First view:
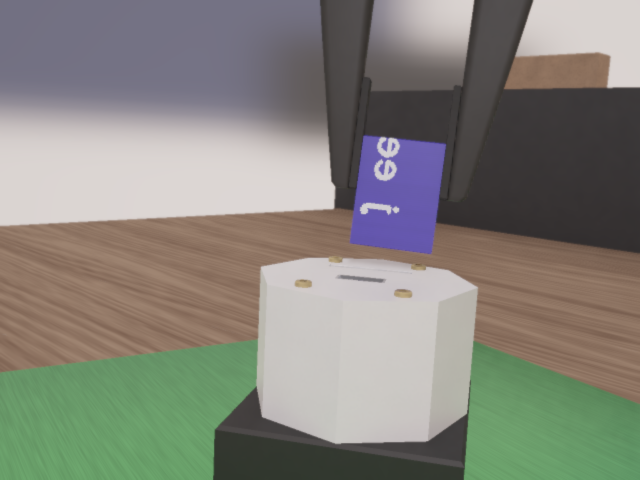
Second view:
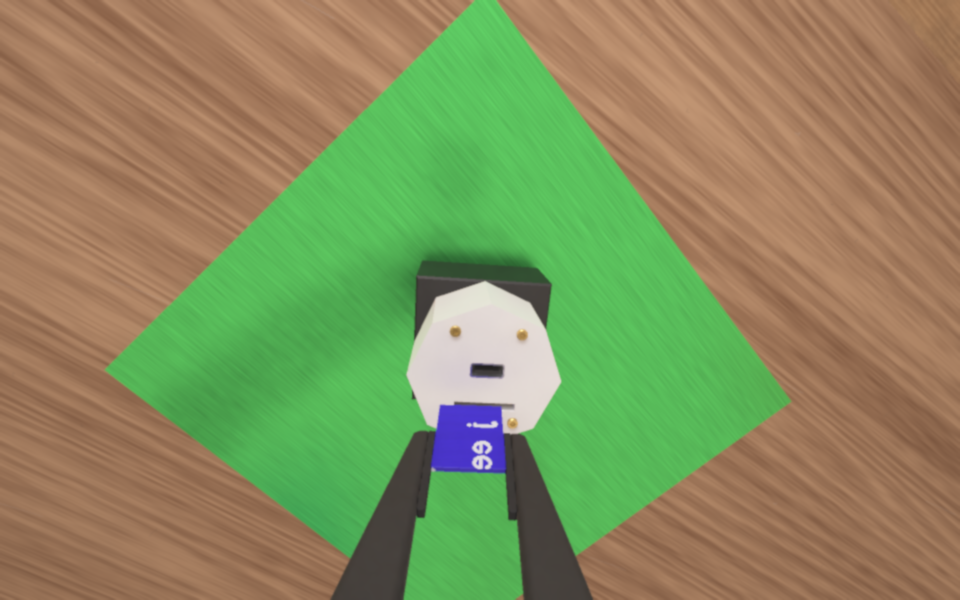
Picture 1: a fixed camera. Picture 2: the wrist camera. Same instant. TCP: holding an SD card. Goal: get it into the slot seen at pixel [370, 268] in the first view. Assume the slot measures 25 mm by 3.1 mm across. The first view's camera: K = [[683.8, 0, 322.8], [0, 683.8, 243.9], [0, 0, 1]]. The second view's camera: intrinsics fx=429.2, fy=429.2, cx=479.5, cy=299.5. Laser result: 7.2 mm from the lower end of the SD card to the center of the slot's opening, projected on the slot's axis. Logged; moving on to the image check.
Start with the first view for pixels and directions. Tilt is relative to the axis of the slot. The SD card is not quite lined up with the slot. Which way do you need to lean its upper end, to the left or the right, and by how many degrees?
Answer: To the left, 4°

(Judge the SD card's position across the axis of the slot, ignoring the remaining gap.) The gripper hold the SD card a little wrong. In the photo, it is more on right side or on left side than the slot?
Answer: Right side

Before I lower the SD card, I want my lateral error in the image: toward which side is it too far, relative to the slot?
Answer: The right.

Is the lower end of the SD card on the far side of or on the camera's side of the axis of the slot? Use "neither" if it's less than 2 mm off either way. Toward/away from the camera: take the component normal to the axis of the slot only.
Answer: camera's side

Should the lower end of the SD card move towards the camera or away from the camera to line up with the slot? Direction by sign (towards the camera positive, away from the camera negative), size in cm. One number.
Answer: -0.43

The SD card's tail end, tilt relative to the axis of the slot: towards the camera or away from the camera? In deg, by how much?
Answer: 7 degrees away

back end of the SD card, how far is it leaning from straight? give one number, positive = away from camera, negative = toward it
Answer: +7°

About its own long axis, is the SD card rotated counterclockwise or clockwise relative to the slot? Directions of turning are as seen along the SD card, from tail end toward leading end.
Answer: counterclockwise
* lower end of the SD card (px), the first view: [390, 248]
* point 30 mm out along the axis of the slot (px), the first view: [376, 169]
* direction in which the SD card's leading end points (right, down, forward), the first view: [-0.13, 0.99, 0.03]
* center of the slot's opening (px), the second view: [484, 406]
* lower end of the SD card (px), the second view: [470, 407]
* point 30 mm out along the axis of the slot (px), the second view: [489, 451]
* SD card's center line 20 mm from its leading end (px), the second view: [469, 443]
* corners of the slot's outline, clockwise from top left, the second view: [453, 401], [514, 404], [514, 410], [453, 408]
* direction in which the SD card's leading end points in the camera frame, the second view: [0.00, -0.41, 0.91]
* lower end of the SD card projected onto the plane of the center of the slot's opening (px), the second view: [470, 398]
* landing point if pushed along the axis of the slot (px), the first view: [388, 272]
